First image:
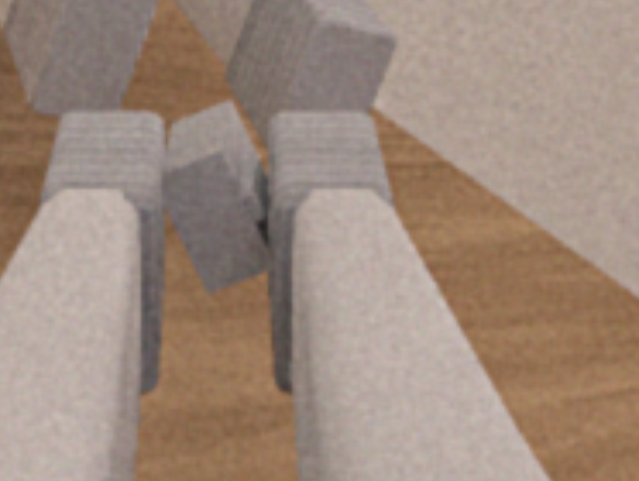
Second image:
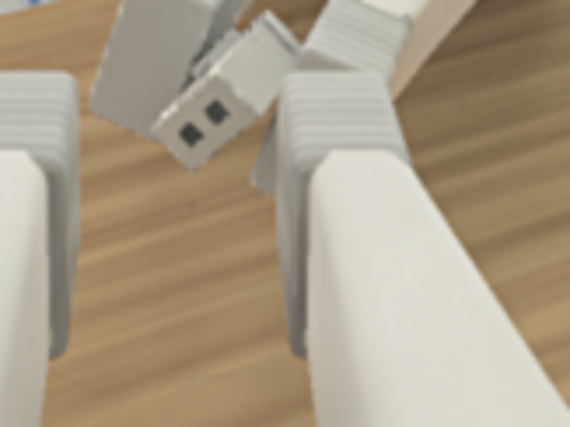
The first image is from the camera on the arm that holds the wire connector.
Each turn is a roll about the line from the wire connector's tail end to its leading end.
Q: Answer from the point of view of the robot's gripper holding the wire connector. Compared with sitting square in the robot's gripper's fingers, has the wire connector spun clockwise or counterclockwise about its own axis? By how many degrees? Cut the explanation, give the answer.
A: Counterclockwise, 24°

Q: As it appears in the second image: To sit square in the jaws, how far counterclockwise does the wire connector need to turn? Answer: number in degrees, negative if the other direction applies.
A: 24

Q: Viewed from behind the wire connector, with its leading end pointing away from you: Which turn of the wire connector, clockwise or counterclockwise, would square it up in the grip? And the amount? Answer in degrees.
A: Clockwise, 24°

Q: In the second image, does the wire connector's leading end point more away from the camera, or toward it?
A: Toward

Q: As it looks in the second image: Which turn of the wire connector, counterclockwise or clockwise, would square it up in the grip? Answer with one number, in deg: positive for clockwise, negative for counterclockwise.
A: -24
